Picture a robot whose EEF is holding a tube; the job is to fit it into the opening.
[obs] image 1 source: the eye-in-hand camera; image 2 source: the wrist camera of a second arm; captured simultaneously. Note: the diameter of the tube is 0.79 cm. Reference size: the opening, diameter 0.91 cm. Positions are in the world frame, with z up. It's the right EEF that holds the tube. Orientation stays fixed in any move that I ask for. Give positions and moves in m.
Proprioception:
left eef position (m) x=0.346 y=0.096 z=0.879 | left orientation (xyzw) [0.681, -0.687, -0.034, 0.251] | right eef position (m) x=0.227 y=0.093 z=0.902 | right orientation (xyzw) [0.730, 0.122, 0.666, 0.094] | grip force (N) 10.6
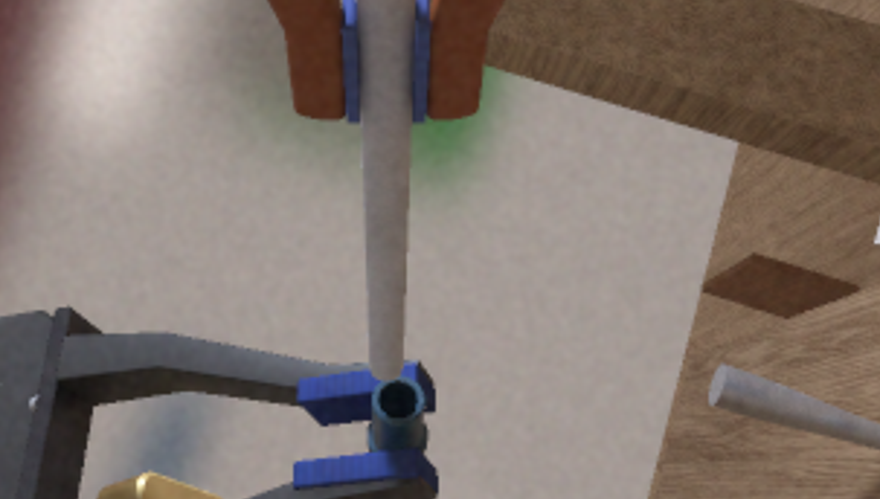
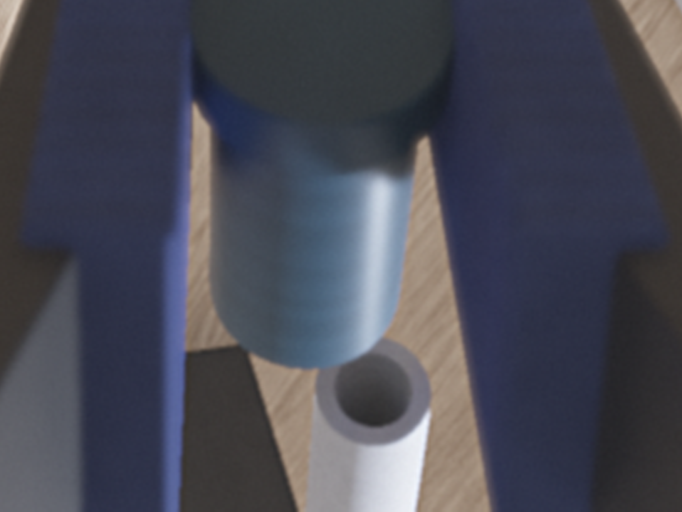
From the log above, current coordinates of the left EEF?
x=0.346 y=0.096 z=0.879
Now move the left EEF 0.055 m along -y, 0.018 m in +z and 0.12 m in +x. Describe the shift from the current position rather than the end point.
x=0.120 y=-0.055 z=0.018
